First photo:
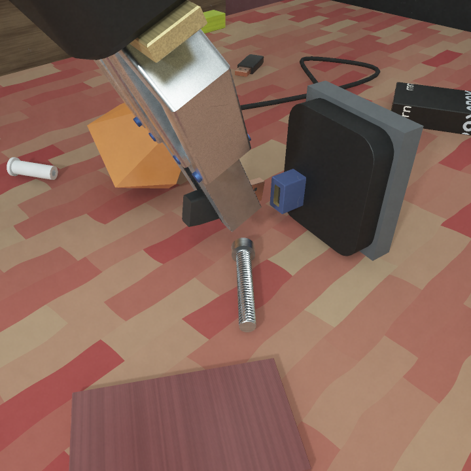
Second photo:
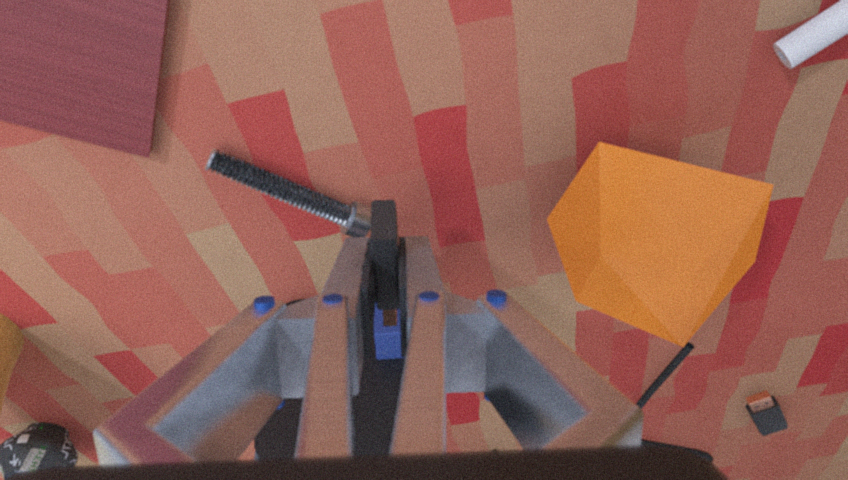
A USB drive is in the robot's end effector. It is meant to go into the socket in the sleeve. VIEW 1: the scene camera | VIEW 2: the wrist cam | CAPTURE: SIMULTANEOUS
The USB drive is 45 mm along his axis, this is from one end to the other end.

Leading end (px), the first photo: (260, 189)
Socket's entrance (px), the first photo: (276, 195)
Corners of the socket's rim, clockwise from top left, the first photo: (274, 183), (280, 188), (278, 207), (273, 203)
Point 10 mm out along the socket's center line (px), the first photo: (262, 201)
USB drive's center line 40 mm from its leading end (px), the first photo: (195, 208)
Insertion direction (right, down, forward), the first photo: [0.82, -0.35, 0.46]
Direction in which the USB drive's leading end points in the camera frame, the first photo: [0.81, -0.28, 0.52]
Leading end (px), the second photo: (390, 310)
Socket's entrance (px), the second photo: (389, 312)
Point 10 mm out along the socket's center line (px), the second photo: (388, 294)
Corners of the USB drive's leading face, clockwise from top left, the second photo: (383, 296), (396, 295), (397, 325), (383, 325)
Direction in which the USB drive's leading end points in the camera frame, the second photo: [0.00, 0.66, 0.75]
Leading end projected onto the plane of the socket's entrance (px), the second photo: (391, 330)
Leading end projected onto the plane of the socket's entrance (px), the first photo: (277, 182)

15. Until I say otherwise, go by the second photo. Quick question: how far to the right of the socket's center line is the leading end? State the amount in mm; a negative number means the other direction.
0

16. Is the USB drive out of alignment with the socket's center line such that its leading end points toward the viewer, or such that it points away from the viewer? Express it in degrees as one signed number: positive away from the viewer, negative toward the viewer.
+5

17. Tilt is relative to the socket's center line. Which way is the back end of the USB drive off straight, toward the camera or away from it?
Toward the camera, by 5°.

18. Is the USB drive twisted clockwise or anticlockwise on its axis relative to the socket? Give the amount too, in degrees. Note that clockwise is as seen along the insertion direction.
Clockwise, 3°

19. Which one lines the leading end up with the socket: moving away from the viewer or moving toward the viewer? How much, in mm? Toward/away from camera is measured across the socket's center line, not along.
Away, 8 mm

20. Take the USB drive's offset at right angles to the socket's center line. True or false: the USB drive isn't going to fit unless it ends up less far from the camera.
False

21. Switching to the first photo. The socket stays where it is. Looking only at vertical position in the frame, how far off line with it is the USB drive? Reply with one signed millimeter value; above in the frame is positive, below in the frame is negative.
+6 mm

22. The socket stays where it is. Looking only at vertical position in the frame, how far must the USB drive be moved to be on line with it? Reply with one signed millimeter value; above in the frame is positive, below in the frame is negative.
-6 mm
